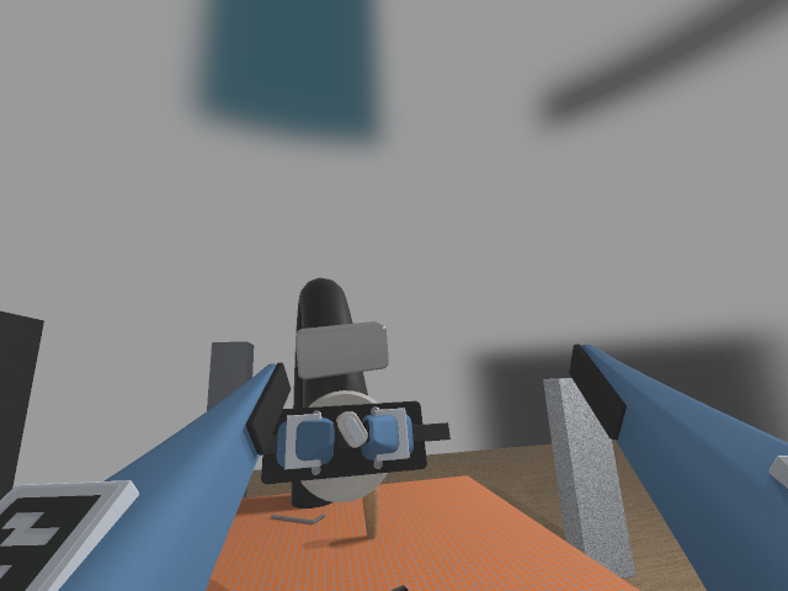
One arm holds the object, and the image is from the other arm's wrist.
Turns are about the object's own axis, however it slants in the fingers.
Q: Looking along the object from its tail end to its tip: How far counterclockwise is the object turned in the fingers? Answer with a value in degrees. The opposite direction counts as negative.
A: -30
